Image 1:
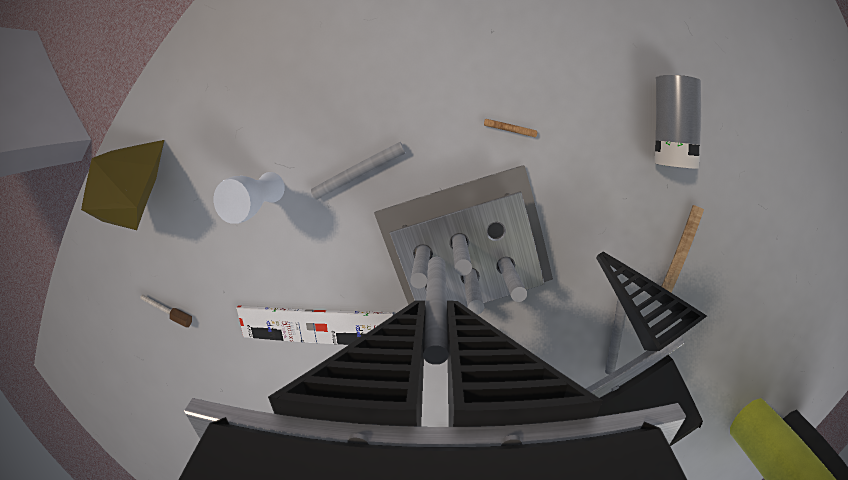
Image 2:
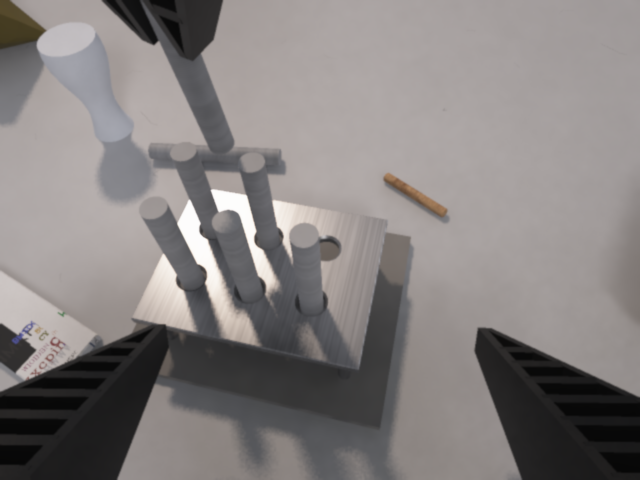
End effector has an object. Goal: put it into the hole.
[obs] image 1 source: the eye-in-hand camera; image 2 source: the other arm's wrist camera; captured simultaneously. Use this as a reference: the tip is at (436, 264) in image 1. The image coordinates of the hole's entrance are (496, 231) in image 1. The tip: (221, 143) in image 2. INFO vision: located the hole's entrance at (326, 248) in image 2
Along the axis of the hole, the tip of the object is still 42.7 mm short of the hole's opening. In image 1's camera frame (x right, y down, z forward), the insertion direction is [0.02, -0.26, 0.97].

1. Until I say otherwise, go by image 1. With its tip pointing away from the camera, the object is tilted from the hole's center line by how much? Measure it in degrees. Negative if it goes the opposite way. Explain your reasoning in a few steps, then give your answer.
Tip at (436, 264)
50 mm back along its center line: (436, 324)
If it were straight, that would be at (434, 311)
The difference has a component of 13.5 px away from the camera
At about 2.44 px/mm, that's 13.5 / 2.44 = 5.5 mm
Its tail end leans asin(5.5 / 50) = 6° that way, so its tip points towards the camera
Final answer: -6
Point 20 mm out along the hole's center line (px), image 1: (501, 240)
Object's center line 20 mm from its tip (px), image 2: (202, 98)
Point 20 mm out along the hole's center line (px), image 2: (324, 217)
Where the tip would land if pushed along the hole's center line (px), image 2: (244, 221)
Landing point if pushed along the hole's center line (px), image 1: (437, 239)
